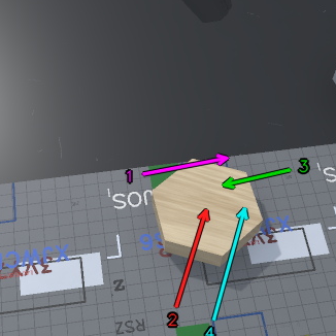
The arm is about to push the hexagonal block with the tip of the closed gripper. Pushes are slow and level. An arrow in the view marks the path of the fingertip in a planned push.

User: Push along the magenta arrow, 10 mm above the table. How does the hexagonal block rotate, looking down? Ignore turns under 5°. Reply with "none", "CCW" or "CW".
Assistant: CW
